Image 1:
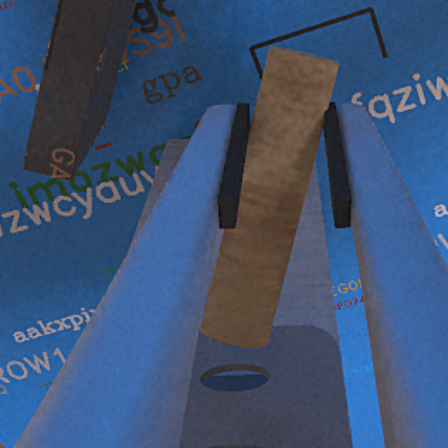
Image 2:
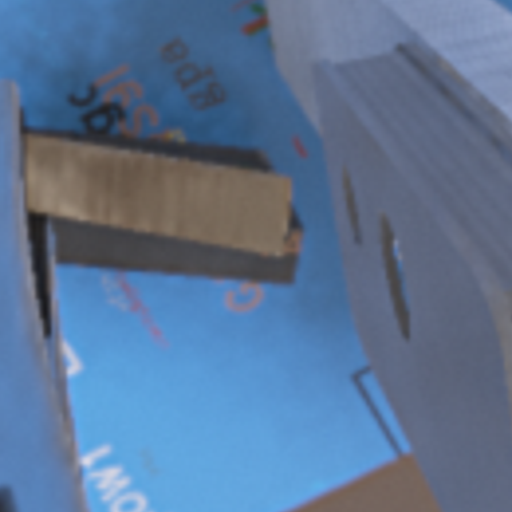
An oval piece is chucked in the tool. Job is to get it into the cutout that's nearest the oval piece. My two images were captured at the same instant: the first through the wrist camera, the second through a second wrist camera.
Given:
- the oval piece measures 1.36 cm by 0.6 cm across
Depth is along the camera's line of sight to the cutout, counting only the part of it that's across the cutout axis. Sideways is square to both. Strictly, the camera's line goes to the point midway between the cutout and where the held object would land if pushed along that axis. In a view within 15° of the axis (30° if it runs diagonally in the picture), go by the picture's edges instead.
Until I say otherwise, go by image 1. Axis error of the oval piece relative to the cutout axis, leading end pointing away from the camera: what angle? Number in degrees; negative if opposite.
-13

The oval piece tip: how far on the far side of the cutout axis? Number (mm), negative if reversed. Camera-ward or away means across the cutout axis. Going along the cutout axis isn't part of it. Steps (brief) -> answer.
Image 1: leading end at (233, 337), cutout at (235, 377)
Image 2: leading end at (287, 216), cutout at (351, 204)
Let g be the gap along the axis, d the offset away from image 1's camera, and s the offset to the right in image 1
s ≈ 0.1 mm
In image 1 it looks 6.7 mm out along the axis: 0.66 g + 0.75 d = 6.7
In image 2 it looks 9.8 mm out along the axis: 0.98 g + 0.17 d - 0.09 s = 9.8
Solving: g = 10.0 mm, d = 0.1 mm
Answer: +0.1

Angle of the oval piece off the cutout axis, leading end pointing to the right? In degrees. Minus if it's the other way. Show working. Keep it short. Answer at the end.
Leading end at (233, 337)
50 mm back along its center line: (296, 87)
If it were straight, that would be at (221, 100)
The difference has a component of 79.8 px to the right
At about 5.62 px/mm, that's 79.8 / 5.62 = 14.2 mm
Its rear end leans asin(14.2 / 50) = 16° that way, so its leading end points to the left
Answer: -16
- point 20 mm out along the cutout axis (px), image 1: (230, 295)
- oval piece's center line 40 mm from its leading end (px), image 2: (35, 173)
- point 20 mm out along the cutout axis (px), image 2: (223, 230)
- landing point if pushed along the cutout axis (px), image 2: (350, 204)
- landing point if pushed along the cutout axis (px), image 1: (235, 376)
